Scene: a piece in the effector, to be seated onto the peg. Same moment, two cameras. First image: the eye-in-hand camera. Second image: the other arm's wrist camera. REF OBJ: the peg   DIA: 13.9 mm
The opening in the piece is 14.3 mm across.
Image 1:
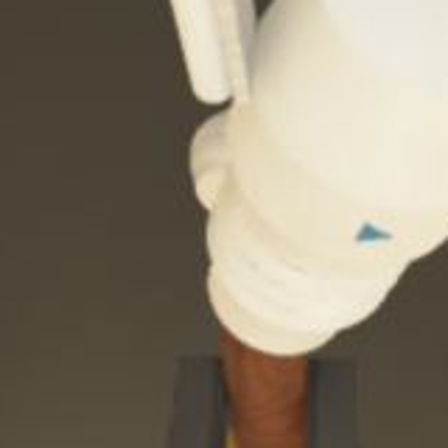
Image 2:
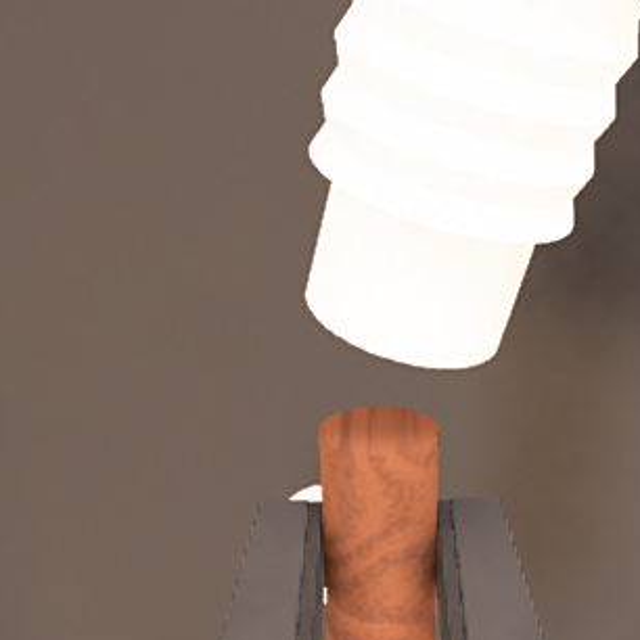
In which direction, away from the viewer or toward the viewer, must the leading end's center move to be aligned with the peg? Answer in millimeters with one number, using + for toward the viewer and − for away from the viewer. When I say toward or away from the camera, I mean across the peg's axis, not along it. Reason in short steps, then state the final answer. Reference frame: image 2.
Image 2: leading end at (402, 318), peg at (378, 428)
Image 1: leading end at (278, 290), peg at (263, 337)
Let g be the gap along the axis, d the offset away from image 2's camera, and s the offset to the right in image 2
s ≈ 2.7 mm
In image 2 it looks 12.1 mm out along the axis: 0.92 g + 0.4 d = 12.1
In image 1 it looks 7.1 mm out along the axis: 0.53 g + 0.84 d - 0.1 s = 7.1
Solving: g = 12.9 mm, d = 0.7 mm
Final answer: +0.7
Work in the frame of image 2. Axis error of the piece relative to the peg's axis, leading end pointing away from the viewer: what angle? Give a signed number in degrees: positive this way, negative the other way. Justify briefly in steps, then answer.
If it were straight, the piece would be seen about 73° from end-on
It's seen about 67° from end-on
Its tail end leans 73 - 67 = 6° toward the viewer, so its leading end points away from the viewer
Final answer: +6
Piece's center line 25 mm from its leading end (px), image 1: (321, 211)
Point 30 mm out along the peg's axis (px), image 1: (255, 225)
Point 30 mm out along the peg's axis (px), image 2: (375, 157)
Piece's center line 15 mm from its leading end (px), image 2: (441, 186)
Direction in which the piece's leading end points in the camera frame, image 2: [-0.25, 0.78, 0.57]
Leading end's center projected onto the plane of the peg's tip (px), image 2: (402, 426)
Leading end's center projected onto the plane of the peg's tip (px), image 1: (280, 334)
